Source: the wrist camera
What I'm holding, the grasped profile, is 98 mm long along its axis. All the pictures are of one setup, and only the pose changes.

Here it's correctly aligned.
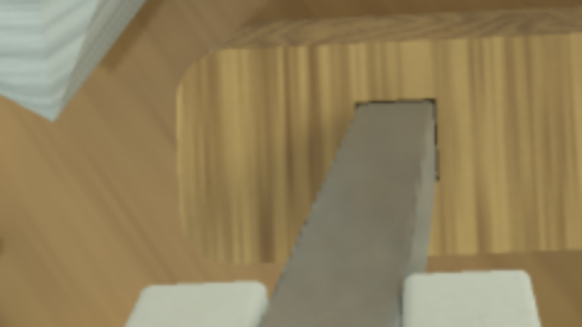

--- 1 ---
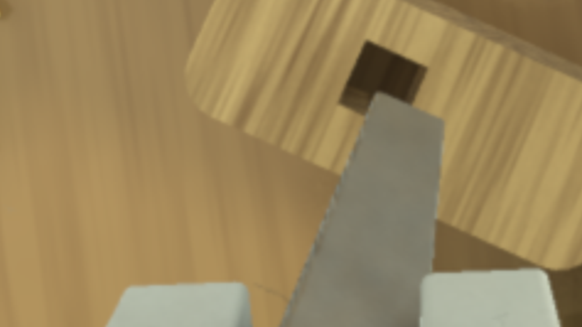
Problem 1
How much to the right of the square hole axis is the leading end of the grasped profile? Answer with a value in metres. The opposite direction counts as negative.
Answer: 0.002
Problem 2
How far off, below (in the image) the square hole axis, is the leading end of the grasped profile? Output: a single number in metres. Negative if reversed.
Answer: 0.003
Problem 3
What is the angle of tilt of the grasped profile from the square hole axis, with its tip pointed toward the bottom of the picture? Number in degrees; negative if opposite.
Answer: -1

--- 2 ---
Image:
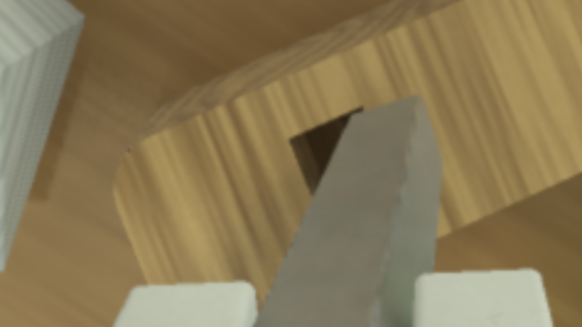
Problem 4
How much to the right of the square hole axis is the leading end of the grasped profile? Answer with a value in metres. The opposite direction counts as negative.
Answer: 0.007
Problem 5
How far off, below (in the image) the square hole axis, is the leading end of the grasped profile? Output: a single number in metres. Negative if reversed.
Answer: -0.003
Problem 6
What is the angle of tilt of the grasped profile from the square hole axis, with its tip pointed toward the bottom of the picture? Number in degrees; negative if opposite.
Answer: 0

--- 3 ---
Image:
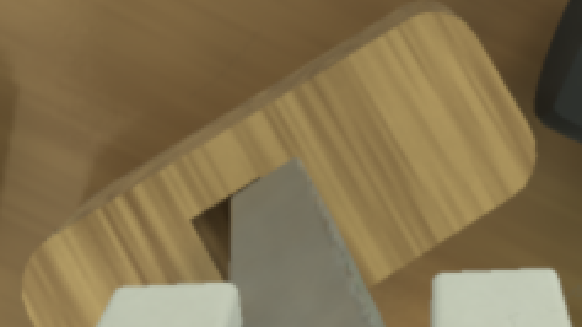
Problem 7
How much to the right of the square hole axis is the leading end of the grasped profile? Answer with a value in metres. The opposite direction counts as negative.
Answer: 0.005
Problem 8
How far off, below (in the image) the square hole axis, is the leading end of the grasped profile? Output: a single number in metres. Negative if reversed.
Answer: -0.004
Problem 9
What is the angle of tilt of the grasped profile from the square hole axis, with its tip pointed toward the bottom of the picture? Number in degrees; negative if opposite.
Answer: 4

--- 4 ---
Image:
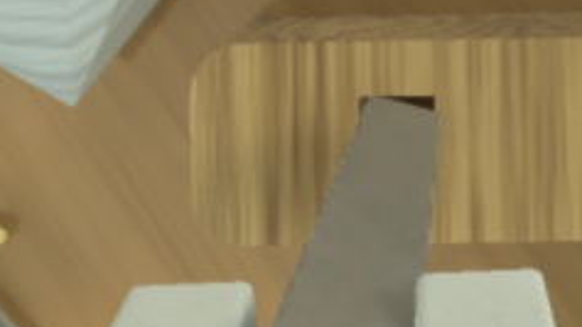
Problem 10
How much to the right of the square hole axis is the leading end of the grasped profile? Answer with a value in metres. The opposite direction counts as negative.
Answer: 0.001
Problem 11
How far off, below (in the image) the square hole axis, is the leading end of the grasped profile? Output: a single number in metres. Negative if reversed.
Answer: -0.001
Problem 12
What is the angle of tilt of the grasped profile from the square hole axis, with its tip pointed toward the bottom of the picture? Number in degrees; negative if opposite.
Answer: 0

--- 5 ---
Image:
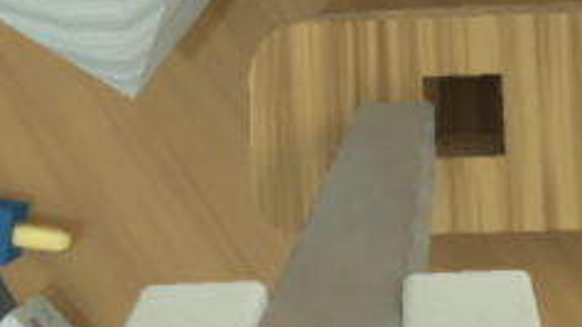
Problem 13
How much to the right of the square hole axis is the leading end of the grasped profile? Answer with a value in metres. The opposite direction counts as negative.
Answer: -0.009
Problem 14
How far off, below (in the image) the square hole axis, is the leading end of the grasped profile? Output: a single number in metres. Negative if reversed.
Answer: 0.003
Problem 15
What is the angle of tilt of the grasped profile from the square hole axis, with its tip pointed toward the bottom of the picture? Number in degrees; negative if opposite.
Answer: -4
